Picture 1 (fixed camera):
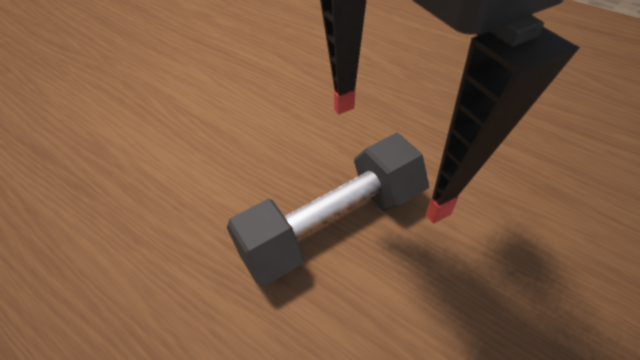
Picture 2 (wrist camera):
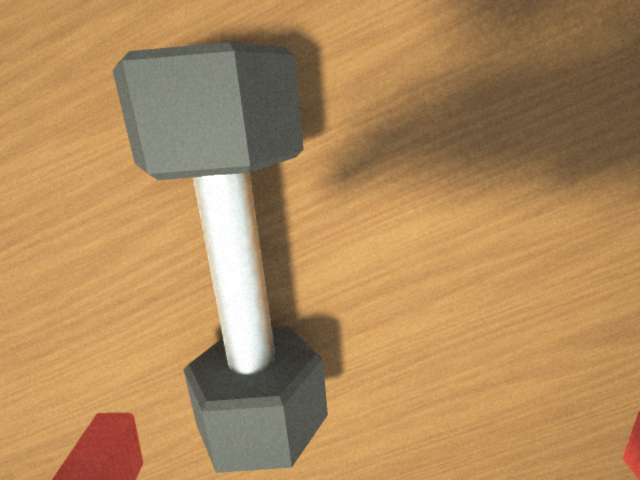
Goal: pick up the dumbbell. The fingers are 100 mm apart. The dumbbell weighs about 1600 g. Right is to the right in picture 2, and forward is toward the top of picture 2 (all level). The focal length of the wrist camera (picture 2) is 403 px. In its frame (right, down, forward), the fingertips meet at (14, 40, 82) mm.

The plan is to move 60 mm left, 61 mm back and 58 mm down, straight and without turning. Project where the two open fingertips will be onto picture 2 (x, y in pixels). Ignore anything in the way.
(67, 439) and (325, 437)

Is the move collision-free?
Yes.
